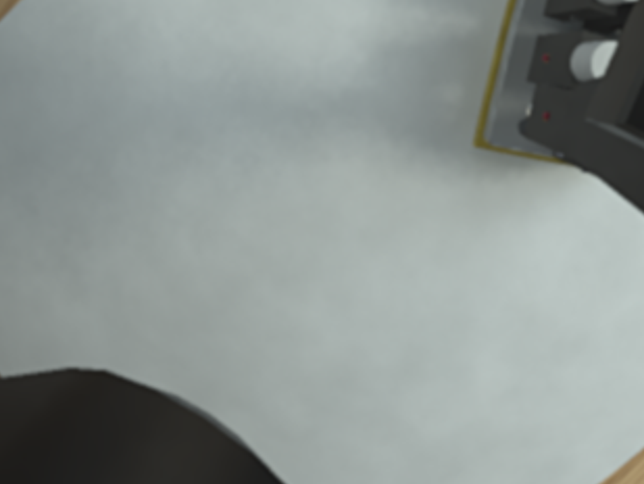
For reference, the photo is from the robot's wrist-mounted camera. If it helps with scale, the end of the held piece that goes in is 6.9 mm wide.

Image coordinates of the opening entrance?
(527, 126)

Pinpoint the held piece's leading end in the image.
(535, 111)

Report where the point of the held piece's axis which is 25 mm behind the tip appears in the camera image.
(561, 119)

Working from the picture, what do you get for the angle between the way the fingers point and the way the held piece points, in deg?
1°

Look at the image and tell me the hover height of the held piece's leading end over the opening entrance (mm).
18.4 mm

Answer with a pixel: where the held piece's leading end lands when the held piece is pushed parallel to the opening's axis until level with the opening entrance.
(520, 107)

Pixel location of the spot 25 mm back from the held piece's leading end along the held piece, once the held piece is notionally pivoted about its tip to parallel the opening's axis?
(561, 119)

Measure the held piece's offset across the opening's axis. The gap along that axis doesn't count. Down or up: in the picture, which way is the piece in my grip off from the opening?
up

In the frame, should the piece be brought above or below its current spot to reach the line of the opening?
Below

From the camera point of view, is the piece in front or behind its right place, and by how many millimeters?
In front, 5.3 mm

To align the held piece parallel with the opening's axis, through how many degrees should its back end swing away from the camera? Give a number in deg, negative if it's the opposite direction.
0
